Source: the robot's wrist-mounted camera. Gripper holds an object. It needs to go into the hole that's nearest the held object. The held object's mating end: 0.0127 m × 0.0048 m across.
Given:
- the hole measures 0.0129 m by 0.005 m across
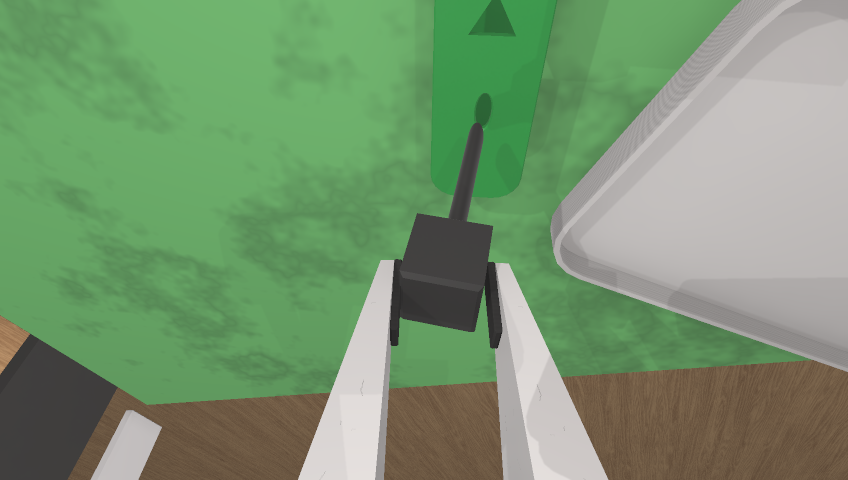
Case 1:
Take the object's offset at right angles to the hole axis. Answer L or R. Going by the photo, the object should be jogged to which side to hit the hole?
R

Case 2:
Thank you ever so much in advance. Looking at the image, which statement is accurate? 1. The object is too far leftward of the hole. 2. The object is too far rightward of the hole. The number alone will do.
1

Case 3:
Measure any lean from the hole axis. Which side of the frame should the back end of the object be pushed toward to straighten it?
Right

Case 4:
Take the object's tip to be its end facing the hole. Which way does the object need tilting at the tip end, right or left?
Left

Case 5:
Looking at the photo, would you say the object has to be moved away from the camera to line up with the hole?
No
